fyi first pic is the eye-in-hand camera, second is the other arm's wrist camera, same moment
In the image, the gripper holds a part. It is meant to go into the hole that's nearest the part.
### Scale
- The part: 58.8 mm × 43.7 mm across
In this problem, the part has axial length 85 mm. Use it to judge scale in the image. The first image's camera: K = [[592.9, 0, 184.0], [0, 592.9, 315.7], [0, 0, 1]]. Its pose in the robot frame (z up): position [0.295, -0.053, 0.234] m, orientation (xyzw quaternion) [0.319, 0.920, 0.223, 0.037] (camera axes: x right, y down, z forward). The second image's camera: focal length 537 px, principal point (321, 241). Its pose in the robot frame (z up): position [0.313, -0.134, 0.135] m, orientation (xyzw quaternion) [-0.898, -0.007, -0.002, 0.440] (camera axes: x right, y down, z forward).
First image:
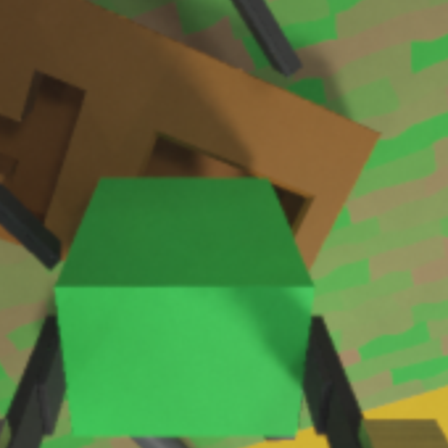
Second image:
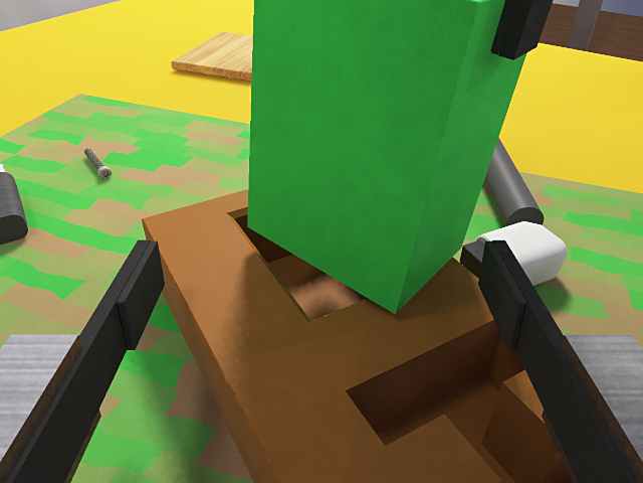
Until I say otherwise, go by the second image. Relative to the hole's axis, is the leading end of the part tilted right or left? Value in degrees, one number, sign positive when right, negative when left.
-6

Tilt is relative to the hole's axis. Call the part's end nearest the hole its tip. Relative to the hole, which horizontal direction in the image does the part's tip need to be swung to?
Right

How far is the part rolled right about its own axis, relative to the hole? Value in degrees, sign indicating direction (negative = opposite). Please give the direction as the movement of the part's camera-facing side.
23

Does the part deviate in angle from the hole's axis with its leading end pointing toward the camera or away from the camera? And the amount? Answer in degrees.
0°

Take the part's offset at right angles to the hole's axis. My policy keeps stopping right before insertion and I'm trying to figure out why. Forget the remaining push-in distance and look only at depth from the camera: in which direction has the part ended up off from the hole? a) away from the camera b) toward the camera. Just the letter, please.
b

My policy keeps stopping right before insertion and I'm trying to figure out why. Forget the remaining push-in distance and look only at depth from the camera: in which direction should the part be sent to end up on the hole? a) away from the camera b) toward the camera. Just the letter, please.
a

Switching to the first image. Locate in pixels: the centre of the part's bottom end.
(184, 236)

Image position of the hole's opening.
(210, 225)

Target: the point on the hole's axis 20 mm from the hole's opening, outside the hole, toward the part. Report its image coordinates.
(217, 242)

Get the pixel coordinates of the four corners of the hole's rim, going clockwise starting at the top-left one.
(157, 136), (308, 198), (257, 301), (114, 251)

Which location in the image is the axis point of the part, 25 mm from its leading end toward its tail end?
(184, 264)

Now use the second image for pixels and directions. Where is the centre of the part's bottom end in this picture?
(355, 238)

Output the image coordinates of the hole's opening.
(326, 239)

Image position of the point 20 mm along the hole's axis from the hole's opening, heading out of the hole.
(327, 190)

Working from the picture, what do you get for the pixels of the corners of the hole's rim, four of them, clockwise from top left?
(233, 214), (336, 183), (430, 268), (311, 316)

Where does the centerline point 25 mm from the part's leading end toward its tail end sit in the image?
(366, 174)

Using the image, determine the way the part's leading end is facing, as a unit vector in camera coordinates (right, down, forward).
[-0.11, 0.79, 0.61]

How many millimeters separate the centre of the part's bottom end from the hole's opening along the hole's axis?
3.7 mm

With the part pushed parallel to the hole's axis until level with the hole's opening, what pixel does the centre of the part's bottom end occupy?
(354, 246)

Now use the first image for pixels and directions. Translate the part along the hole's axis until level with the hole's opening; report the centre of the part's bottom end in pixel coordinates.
(183, 233)
